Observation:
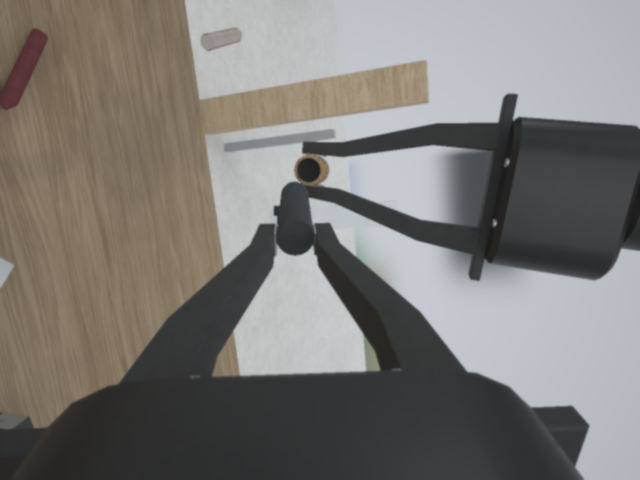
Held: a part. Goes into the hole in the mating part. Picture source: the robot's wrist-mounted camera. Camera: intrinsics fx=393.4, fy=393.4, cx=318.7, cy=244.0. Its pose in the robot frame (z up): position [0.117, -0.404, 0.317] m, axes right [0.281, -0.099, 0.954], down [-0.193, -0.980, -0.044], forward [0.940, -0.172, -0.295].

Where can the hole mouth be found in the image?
[308, 170]
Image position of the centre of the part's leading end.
[294, 192]
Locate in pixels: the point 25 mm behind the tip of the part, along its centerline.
[294, 202]
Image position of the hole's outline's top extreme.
[308, 158]
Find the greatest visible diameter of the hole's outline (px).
24
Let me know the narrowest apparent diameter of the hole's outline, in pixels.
23
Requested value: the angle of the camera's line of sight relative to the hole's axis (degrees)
12
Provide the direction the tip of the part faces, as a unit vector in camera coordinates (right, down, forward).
[-0.06, -0.37, 0.93]
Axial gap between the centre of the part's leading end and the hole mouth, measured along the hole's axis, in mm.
Unclear from nearly end-on: probably 0 to 11 mm. A side view would settle it.
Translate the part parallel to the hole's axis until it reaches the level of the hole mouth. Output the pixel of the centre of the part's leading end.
[295, 191]
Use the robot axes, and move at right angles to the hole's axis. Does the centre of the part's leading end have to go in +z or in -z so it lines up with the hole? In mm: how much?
9.8 mm +z
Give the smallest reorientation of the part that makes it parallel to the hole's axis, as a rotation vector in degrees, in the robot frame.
[-1, -13, -12]
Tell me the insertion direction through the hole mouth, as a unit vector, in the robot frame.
[1.00, 0.00, -0.10]
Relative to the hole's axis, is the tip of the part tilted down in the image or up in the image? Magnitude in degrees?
11 degrees up
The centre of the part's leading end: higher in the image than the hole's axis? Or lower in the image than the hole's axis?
Lower
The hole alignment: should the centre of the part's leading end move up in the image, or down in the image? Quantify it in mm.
13.5 mm up
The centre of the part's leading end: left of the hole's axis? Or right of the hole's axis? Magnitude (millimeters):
8.5 mm left
